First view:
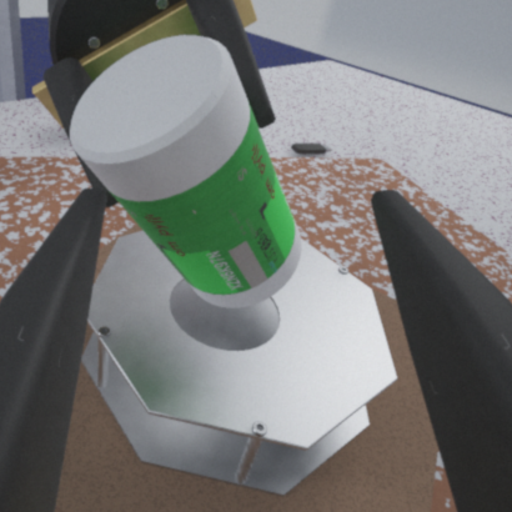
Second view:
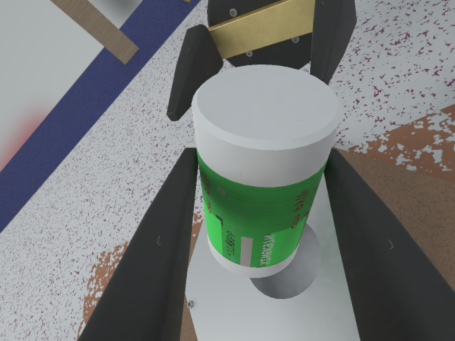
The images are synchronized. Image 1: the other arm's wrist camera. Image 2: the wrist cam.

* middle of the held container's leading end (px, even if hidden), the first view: [242, 254]
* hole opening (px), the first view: [224, 306]
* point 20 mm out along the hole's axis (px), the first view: [232, 275]
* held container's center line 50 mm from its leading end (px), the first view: [199, 182]
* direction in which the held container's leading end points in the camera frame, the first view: [0.40, 0.56, 0.72]
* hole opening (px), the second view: [280, 254]
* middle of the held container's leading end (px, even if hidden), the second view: [252, 235]
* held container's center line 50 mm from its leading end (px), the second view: [258, 177]
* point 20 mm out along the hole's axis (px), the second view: [265, 246]
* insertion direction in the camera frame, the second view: [0.57, 0.44, 0.69]
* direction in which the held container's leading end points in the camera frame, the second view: [0.01, 0.70, 0.72]
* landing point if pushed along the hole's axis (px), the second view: [278, 249]
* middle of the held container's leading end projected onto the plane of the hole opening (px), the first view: [228, 311]
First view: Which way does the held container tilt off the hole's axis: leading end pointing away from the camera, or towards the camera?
away
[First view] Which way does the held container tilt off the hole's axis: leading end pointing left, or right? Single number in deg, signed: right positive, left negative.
25
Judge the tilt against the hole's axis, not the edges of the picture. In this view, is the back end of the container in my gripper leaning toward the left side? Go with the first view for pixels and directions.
Yes
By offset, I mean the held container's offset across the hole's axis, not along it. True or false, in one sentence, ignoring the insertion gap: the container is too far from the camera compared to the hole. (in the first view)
False, it is not too far from the camera.
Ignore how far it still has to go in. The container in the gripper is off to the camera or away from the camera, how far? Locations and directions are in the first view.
To the camera, 2.6 mm.
